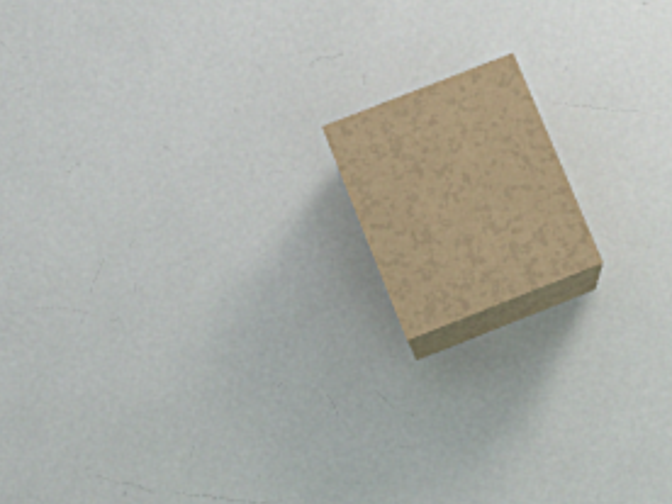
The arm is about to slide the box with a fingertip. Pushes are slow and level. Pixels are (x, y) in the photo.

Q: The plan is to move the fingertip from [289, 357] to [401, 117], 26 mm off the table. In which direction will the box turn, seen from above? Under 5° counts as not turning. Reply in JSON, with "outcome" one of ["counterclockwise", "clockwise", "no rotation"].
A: {"outcome": "clockwise"}
